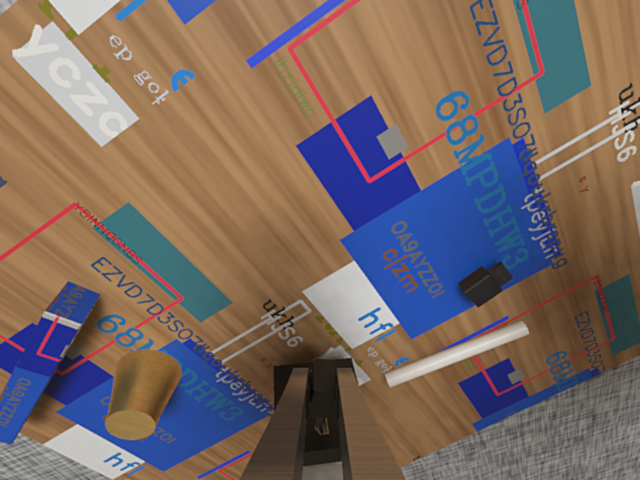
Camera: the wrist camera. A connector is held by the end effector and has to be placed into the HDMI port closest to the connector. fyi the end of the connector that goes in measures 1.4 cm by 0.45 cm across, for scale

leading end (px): (315, 413)
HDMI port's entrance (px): (320, 419)
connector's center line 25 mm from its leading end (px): (324, 376)
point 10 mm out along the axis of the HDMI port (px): (320, 405)
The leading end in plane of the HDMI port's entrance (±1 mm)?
no
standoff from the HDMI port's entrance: 9 mm
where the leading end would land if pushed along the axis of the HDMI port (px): (315, 425)
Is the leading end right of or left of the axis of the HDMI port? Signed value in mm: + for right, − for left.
-2
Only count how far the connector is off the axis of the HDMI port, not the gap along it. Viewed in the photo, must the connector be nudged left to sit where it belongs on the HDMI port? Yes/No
No
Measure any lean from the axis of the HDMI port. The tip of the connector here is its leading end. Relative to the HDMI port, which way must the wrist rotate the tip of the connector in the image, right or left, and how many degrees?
Right, 10 degrees
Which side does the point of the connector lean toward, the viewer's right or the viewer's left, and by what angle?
The viewer's left, 10°
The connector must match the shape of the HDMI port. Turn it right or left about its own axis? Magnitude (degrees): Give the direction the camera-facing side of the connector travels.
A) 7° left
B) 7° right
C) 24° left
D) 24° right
B
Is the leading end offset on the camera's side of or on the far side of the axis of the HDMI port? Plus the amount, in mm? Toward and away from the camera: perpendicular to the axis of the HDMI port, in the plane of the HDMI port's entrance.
camera's side, 3 mm
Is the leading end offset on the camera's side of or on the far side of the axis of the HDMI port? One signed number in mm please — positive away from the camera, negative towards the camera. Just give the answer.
-3
